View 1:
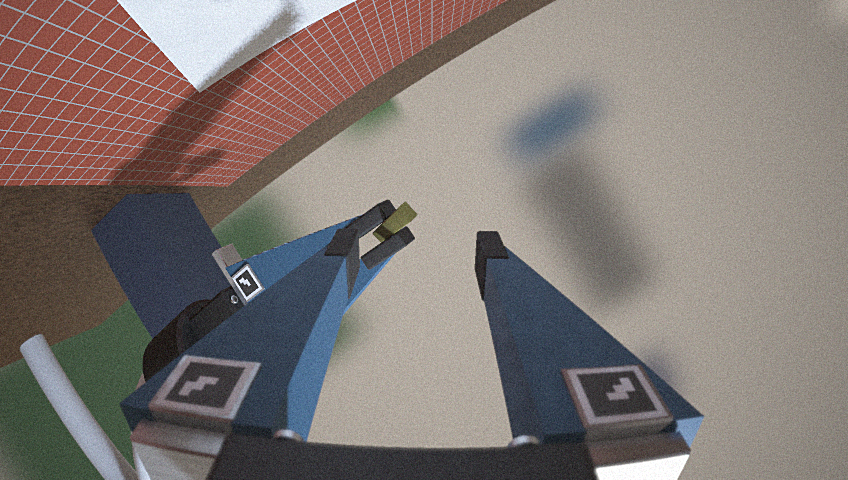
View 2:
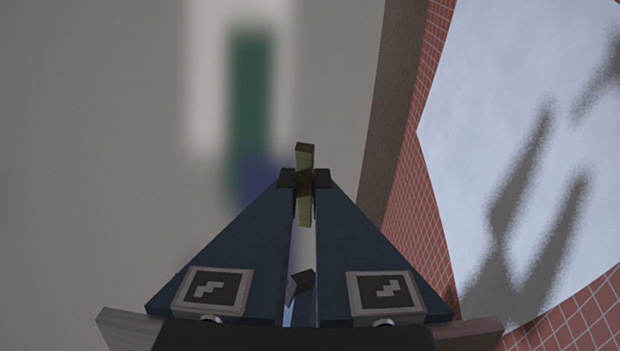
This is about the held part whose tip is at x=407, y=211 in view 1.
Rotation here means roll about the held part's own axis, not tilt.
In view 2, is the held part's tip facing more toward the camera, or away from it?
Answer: away

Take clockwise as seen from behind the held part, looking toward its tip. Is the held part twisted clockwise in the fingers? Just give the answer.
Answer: yes

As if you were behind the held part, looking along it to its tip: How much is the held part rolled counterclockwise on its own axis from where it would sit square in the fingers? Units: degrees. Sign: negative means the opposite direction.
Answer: -10

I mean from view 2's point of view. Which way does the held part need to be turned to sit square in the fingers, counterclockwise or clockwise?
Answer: counterclockwise
